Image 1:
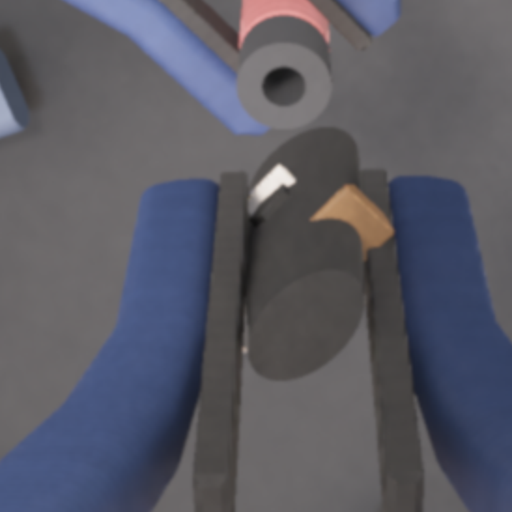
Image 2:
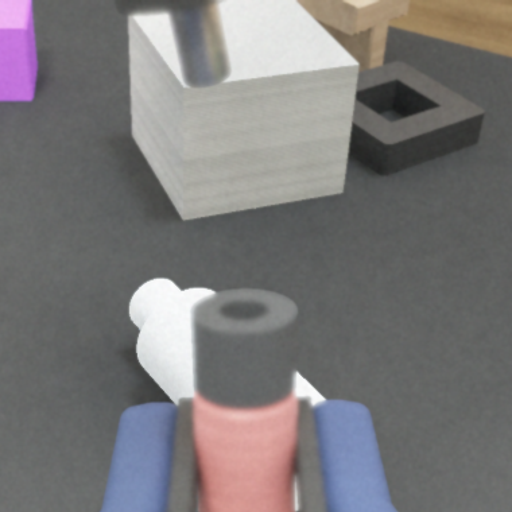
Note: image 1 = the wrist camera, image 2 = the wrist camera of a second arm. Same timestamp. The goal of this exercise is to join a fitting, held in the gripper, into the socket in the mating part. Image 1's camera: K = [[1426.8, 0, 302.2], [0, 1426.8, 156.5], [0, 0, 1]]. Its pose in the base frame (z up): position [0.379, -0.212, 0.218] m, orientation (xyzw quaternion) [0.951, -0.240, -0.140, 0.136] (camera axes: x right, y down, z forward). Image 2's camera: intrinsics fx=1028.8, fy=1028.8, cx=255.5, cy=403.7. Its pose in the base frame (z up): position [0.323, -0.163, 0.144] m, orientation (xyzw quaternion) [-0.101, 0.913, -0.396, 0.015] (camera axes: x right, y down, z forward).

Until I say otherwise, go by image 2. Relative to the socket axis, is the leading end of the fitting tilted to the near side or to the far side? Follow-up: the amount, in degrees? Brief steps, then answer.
If it were straight, the fitting would be seen about 78° from end-on
It's seen about 69° from end-on
Its tail end leans 78 - 69 = 9° to the near side, so its leading end points to the far side
=> Far side, 9°
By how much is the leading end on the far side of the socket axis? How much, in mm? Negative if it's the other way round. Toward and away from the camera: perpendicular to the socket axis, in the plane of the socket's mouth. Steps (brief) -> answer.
Image 2: leading end at [207, 76], socket at [243, 310]
Image 1: leading end at [301, 163], socket at [283, 86]
Let g be the gap along the axis, d the offset away from image 2's camera, and s the offset to the right in image 2
s ≈ -2.5 mm
In image 2 it looks 17.8 mm out along the axis: 0.91 g + 0.41 d + 0.01 s = 17.8
In image 1 it looks 1.5 mm across the axis (right is positive): 0.71 d - 0.71 s = 1.5
Solving: g = 19.8 mm, d = -0.4 mm
=> -0.4
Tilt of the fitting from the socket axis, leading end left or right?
Right
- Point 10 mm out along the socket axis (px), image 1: [283, 133]
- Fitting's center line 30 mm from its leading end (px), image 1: [304, 277]
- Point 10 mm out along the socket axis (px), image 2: [241, 197]
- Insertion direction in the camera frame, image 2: [0.01, 0.87, 0.49]
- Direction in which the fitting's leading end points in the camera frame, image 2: [0.17, 0.76, 0.63]
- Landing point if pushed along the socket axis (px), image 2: [214, 312]
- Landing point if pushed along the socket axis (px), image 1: [300, 68]
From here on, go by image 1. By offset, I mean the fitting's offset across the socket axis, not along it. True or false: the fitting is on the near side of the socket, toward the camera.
True
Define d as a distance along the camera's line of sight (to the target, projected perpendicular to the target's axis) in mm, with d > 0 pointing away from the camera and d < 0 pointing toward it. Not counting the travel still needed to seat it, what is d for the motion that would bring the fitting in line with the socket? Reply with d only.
1.9
